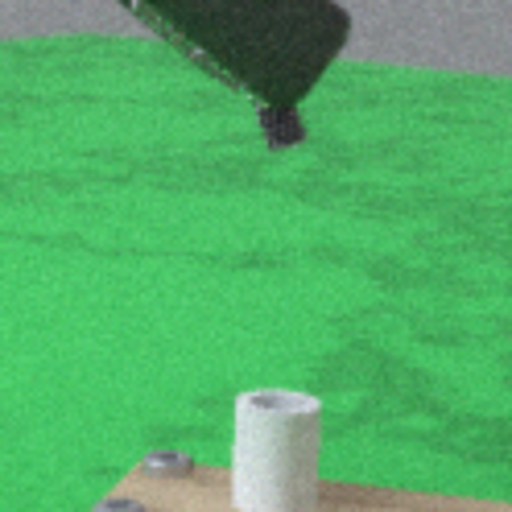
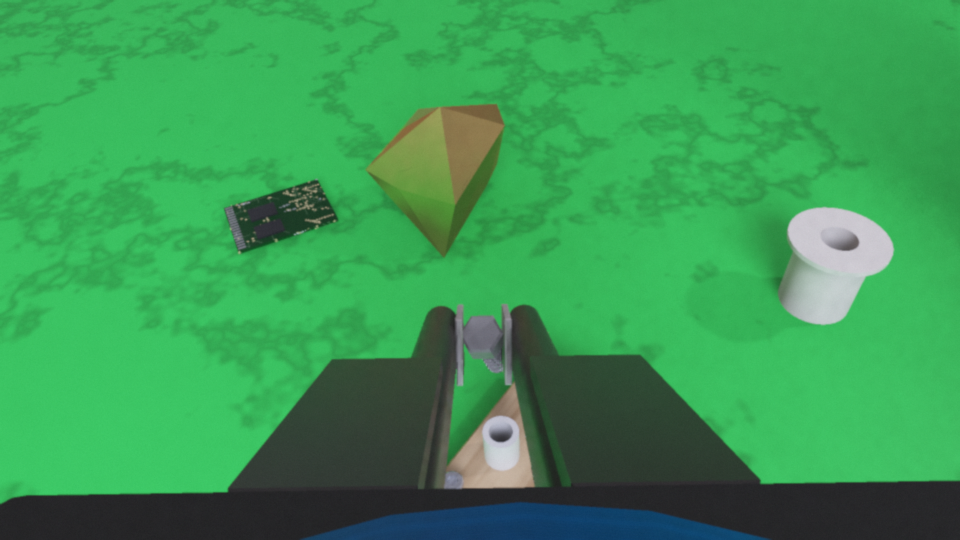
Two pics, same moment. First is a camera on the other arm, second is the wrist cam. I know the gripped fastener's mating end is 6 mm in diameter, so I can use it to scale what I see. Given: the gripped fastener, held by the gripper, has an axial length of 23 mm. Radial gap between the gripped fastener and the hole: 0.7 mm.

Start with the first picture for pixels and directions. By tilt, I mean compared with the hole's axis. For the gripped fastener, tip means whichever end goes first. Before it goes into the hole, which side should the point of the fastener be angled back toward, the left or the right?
It should be angled back toward the left.
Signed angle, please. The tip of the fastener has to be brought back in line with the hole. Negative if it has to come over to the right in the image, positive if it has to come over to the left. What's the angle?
20.7°
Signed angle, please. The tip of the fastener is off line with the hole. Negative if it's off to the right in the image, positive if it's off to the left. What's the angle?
-20.7°
